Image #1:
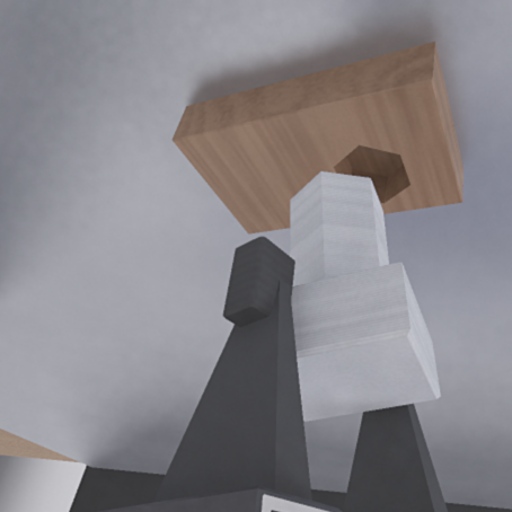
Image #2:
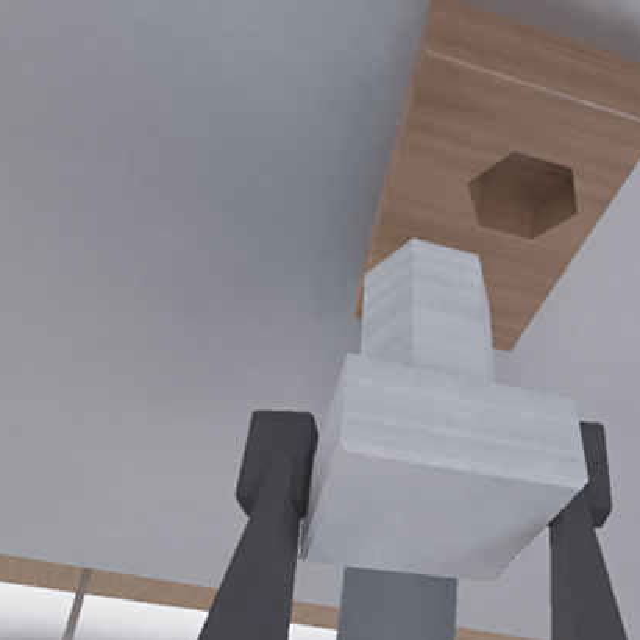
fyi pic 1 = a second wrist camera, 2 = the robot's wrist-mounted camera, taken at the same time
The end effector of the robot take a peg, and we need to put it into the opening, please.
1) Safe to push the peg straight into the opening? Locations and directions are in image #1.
Not yet. Swing the peg's tail end 10 degrees left and 3 degrees to the far side, pivoting on its tip. Roll it 3 degrees counterclockwise, as seen from its tail end. Move the peg 9.1 mm right and 17.9 mm to the far side. Then guide it straight in.

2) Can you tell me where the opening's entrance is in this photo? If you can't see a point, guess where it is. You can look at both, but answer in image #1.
(372, 176)

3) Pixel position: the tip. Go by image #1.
(337, 202)

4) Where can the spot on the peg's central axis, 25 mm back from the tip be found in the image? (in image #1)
(341, 276)

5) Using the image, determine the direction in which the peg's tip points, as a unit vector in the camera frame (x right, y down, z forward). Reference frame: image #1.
[-0.07, -0.86, 0.50]

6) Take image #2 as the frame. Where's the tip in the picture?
(428, 285)

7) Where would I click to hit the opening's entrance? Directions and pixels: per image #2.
(523, 198)

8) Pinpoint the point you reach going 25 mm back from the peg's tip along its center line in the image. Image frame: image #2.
(430, 381)

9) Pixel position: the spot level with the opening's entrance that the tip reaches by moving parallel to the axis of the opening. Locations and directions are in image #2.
(438, 175)

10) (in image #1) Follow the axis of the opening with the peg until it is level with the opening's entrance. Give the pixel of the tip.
(351, 128)

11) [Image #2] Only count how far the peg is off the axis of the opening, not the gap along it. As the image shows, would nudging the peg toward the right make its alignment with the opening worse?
No

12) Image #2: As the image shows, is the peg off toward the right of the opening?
No
